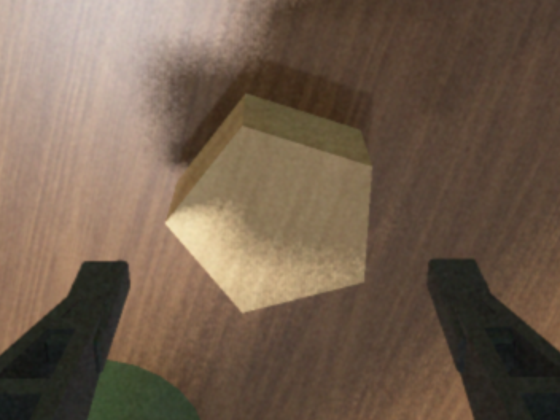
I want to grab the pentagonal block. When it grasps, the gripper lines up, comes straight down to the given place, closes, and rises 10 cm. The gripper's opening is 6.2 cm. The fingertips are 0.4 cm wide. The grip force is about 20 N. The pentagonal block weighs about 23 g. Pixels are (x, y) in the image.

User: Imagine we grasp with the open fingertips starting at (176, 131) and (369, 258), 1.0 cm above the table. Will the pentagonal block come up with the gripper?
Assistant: Yes
